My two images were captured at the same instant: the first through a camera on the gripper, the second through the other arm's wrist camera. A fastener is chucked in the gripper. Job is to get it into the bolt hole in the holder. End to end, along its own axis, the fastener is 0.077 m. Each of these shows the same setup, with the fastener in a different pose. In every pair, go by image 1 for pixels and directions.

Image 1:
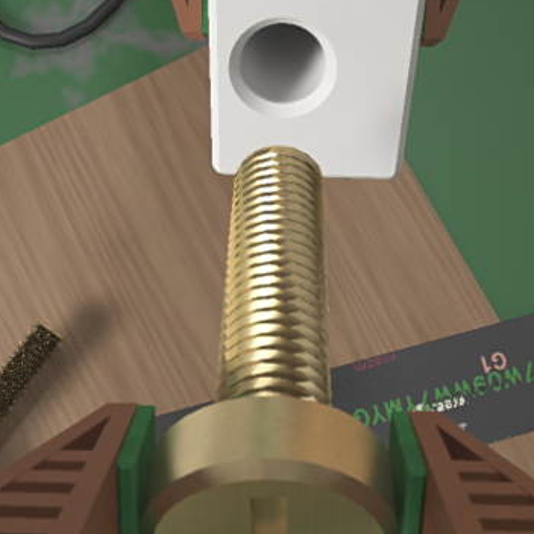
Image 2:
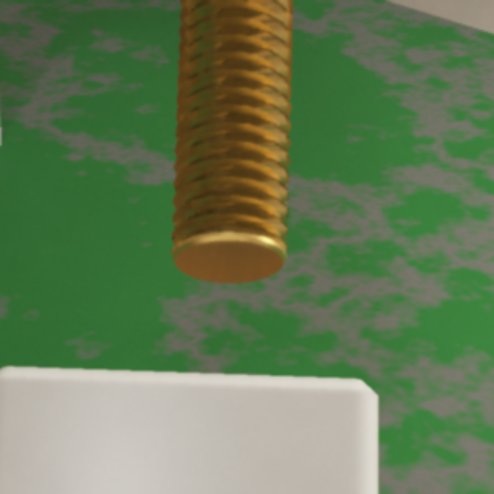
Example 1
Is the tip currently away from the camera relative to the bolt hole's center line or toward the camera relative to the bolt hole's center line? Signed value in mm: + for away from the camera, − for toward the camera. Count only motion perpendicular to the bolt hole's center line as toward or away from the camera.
8.4
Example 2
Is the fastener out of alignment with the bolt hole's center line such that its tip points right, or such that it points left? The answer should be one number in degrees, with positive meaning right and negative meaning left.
0.0
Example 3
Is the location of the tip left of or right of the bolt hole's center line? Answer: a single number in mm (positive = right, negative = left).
-0.2
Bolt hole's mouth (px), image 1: (282, 69)

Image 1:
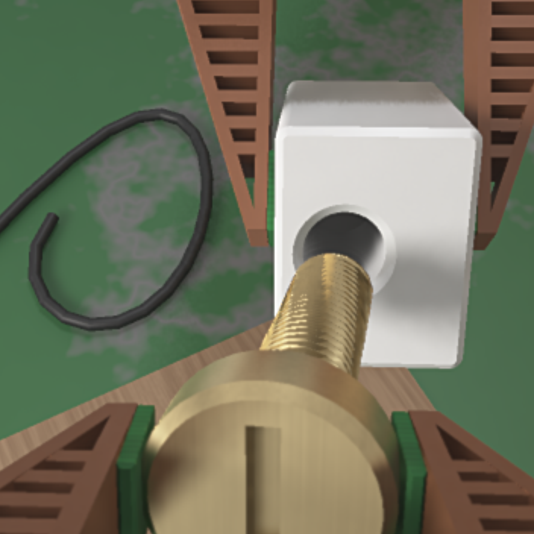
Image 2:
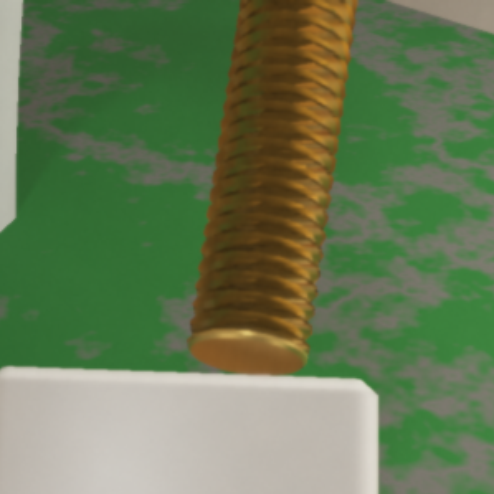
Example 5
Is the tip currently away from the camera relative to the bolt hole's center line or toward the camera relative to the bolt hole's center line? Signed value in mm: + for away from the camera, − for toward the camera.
3.8
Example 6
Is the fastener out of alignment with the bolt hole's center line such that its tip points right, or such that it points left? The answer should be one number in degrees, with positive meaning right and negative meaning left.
6.5
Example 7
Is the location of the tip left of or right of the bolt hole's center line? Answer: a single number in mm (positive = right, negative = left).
-2.9
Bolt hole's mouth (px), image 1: (344, 255)

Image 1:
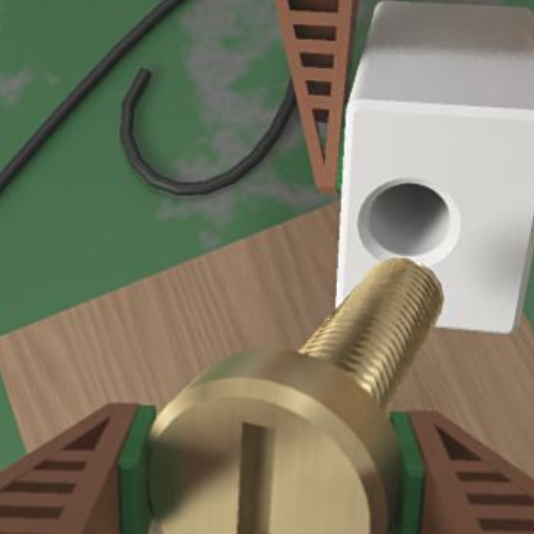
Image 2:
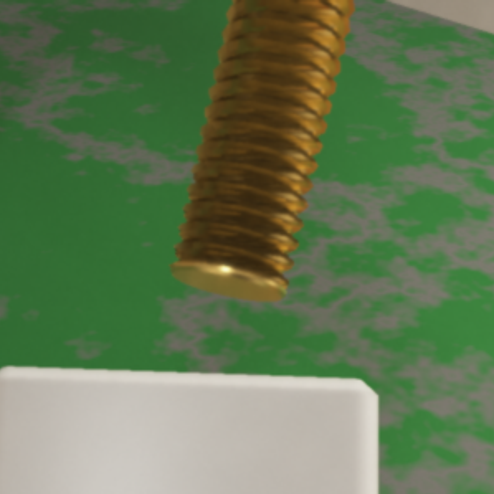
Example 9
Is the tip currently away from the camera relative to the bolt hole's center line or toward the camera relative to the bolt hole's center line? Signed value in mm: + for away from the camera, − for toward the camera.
4.5
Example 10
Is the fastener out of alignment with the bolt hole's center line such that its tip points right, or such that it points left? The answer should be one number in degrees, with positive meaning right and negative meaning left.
10.8
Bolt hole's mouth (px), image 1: (408, 225)

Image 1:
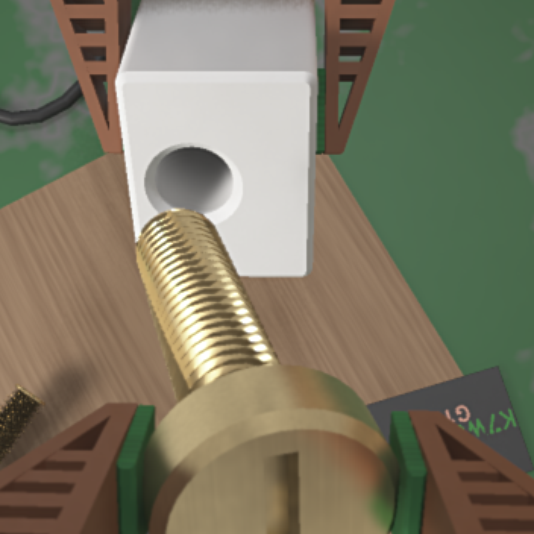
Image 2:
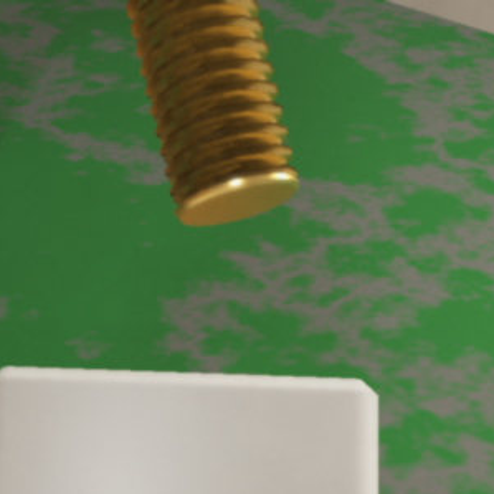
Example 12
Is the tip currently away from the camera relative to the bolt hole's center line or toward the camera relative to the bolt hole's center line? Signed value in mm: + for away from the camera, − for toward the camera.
-4.2
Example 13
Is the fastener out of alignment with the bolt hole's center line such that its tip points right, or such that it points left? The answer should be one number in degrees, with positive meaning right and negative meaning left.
-12.9
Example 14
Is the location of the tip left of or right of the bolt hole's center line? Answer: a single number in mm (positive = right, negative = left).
-1.3
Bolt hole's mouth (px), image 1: (193, 186)

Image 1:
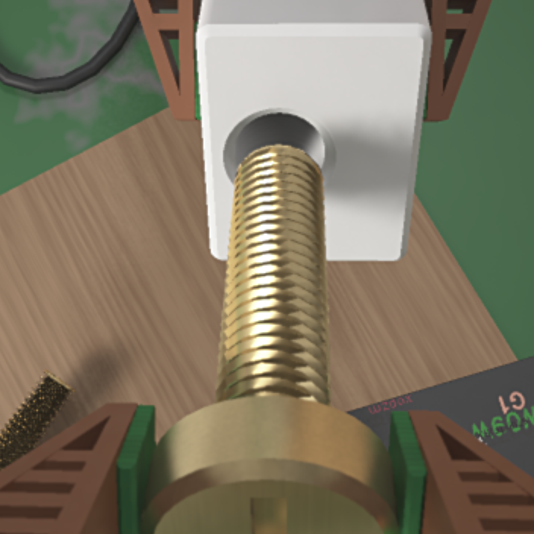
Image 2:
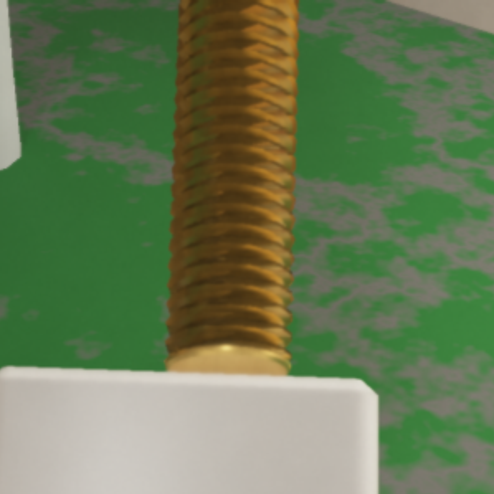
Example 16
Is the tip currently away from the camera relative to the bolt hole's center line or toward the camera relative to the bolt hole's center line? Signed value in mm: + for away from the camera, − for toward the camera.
0.0
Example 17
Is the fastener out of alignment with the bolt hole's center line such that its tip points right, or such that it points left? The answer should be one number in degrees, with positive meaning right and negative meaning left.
0.0
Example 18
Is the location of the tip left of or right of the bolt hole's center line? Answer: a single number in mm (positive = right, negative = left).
0.0
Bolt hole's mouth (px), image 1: (279, 159)
